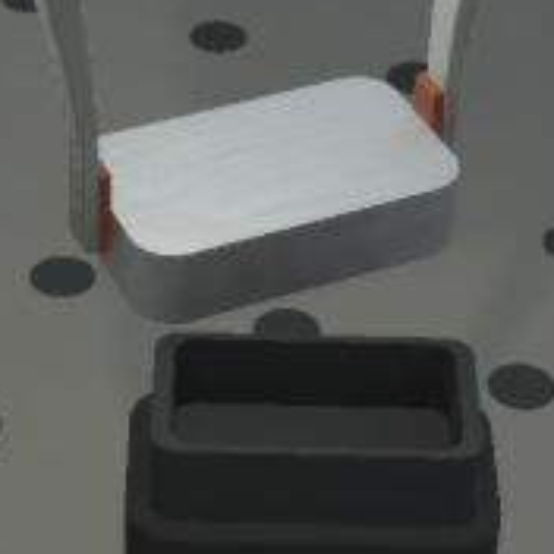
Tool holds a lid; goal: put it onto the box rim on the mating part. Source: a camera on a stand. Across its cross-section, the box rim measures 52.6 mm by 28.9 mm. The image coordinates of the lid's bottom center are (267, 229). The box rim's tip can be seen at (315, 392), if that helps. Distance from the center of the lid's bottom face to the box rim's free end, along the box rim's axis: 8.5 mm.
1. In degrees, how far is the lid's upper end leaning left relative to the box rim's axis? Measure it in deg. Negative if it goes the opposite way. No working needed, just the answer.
0
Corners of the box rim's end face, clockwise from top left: (155, 331), (472, 338), (486, 458), (149, 450)
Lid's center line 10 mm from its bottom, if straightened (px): (269, 182)

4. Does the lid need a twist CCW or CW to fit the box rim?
It needs a 25° twist CW.

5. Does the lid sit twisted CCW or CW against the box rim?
It sits twisted 25° CCW.

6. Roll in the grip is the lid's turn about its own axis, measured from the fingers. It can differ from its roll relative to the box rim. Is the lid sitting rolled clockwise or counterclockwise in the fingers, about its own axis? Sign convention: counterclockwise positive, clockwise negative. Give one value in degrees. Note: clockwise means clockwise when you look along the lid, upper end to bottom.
0

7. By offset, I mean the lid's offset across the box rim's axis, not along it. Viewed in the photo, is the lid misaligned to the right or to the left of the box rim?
Left

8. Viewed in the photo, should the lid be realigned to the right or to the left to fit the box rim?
Right

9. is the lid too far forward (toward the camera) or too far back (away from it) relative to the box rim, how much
too far back, 31 mm

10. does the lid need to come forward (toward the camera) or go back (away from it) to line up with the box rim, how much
forward, 31 mm

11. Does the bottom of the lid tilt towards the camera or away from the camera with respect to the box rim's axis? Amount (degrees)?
0°

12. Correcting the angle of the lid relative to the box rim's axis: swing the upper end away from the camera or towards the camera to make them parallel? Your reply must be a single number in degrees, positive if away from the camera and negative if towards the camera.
0
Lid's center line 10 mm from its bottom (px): (269, 182)
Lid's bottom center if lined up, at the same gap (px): (318, 351)
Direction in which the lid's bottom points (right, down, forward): [-0.03, 0.86, 0.52]
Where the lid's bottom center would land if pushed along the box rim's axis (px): (265, 269)

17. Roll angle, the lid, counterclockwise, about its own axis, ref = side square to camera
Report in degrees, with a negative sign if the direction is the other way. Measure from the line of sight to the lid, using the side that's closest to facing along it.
27
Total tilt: 0°
